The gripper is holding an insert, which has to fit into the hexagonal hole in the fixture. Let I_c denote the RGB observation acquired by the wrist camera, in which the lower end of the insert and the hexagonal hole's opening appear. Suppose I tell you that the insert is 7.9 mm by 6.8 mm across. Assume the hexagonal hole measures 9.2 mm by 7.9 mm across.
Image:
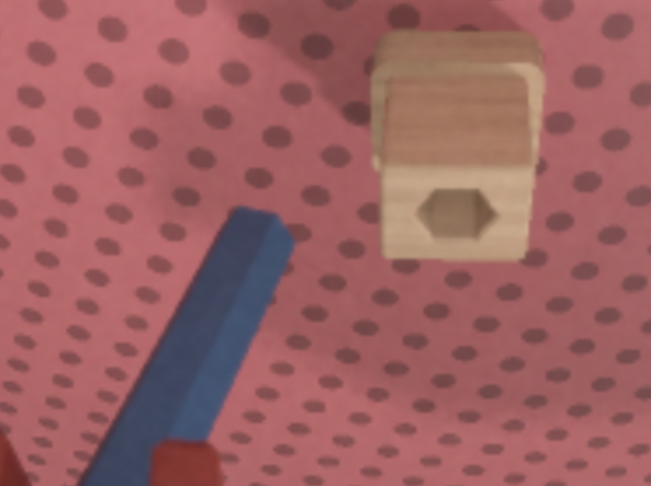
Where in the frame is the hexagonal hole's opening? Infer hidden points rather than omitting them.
(454, 216)
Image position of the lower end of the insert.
(258, 234)
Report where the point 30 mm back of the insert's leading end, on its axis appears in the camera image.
(146, 456)
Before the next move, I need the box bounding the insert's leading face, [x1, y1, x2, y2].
[222, 205, 294, 262]
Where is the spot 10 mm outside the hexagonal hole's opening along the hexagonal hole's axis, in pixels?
(453, 283)
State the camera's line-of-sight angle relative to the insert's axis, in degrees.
43°
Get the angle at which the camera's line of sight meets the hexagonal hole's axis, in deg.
46°
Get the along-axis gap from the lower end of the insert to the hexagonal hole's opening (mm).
12.0 mm
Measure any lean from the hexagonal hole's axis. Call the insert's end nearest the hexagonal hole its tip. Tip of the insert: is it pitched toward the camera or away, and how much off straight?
Away, 7°
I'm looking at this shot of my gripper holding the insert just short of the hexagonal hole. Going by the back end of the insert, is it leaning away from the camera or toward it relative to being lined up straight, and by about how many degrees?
Toward the camera, 7°
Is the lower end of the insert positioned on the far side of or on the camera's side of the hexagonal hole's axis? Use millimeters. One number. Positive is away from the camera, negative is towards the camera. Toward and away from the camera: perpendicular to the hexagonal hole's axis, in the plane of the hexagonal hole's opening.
-6.8
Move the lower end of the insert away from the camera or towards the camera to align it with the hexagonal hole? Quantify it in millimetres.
Away, 6.8 mm
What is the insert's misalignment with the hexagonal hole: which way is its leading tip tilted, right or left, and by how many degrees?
Right, 9 degrees
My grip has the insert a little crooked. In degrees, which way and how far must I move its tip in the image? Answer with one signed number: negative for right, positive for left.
9°
